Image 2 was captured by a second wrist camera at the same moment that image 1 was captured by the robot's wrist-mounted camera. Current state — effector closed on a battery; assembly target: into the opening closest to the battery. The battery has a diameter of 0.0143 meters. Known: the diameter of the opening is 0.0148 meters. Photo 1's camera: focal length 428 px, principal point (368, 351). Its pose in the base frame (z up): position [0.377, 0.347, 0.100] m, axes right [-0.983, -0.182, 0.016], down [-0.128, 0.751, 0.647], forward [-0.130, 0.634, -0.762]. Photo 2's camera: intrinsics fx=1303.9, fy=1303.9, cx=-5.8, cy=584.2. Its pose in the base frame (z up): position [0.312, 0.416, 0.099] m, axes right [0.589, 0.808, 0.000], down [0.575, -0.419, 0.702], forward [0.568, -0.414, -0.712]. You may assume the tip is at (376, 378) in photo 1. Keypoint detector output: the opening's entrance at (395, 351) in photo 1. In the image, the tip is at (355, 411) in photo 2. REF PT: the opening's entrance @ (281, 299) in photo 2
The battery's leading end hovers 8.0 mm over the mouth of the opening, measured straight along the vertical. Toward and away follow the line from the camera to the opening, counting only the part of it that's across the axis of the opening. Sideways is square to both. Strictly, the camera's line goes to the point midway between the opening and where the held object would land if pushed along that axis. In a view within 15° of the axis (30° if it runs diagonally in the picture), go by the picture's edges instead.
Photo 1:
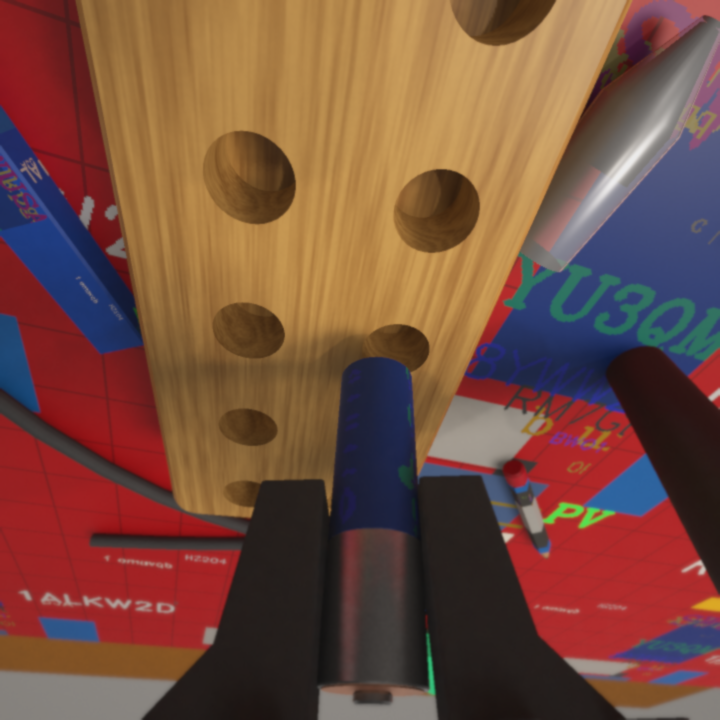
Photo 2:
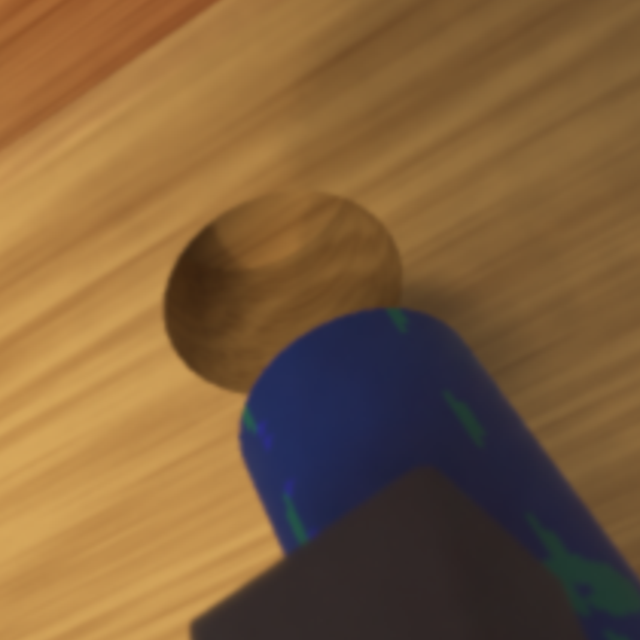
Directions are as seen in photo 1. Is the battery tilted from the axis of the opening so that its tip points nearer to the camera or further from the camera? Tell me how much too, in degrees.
Nearer, 6.6 deg

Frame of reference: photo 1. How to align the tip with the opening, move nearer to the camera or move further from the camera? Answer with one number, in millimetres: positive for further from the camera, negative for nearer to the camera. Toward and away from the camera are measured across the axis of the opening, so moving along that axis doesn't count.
-0.2

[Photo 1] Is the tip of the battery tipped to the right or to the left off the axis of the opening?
Right

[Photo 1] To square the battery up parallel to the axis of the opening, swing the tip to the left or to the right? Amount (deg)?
Left, 2.8 deg
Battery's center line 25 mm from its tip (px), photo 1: (375, 497)
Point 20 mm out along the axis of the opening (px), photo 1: (402, 422)
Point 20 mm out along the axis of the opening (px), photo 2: (342, 513)
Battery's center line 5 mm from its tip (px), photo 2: (383, 461)
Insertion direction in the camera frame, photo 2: [0.00, -0.70, 0.71]
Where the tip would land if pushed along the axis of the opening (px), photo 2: (330, 335)
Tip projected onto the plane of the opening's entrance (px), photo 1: (375, 353)

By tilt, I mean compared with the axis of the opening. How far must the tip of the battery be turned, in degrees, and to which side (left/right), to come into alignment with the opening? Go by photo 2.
7.2 degrees, right

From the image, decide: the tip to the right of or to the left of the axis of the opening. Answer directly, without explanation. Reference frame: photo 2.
Right

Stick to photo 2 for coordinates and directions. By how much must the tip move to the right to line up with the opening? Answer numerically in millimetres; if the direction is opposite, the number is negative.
-2.2
